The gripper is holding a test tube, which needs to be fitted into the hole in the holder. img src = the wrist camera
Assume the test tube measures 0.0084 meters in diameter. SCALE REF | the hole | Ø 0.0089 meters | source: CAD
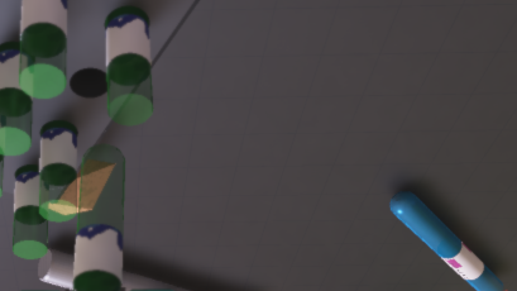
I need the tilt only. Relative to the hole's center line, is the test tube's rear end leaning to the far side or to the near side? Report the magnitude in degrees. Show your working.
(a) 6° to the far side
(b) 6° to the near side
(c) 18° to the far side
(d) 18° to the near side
If it were straight, the test tube would be seen about 51° from end-on
It's seen about 45° from end-on
Its rear end leans 51 - 45 = 6° to the near side, so its tip points to the far side
Answer: b
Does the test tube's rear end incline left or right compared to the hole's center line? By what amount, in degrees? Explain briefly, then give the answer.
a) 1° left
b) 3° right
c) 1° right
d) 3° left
Tip at (103, 158)
20 mm back along its center line: (99, 239)
If it were straight, that would be at (105, 245)
The difference has a component of 6.0 px left
At about 5.55 px/mm, that's 6.0 / 5.55 = 1.1 mm
Its rear end leans asin(1.1 / 20) = 3° that way, so its tip points right
Answer: d
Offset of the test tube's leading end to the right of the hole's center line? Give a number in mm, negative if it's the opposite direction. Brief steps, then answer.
Tip at (103, 158), hole at (90, 83)
Gap along the axis ≈ 25.3 mm
Pushed straight in, it lands at (102, 61)
Its miss has a component of 12.2 px right
Scale that way ≈ 4.74 px/mm
Offset = 12.2 / 4.74 = 2.6 mm
Answer: 2.6
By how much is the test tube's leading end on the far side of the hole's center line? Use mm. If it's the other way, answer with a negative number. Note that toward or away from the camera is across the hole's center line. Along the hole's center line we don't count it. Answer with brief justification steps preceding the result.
Tip at (103, 158), hole at (90, 83)
Gap along the axis ≈ 25.3 mm
Pushed straight in, it lands at (102, 61)
Its miss has a component of 21.9 px to the near side
Scale that way ≈ 3.53 px/mm
Offset = 21.9 / 3.53 = 6.2 mm
Answer: -6.2
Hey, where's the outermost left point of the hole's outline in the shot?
(69, 83)
